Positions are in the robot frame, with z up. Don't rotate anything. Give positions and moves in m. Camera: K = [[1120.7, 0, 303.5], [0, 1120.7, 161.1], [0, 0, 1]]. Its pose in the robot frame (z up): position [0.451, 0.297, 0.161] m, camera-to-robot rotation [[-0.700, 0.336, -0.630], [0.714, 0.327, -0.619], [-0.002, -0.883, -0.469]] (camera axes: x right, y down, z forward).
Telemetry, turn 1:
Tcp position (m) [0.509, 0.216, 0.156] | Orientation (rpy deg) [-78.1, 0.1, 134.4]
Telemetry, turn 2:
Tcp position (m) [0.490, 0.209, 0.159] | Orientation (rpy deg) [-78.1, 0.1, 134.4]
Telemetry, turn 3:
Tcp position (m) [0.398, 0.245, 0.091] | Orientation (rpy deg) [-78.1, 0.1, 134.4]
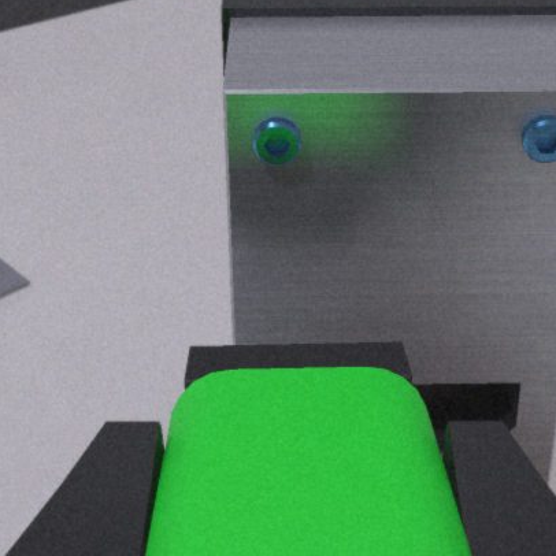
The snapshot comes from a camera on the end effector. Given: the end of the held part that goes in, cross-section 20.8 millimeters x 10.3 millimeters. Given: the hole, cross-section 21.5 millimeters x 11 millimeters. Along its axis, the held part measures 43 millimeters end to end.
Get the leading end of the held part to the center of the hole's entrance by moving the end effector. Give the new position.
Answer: [0.375, 0.244, 0.073]

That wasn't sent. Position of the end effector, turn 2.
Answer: [0.490, 0.209, 0.159]

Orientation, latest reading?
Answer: [-78.1, 0.1, 134.4]
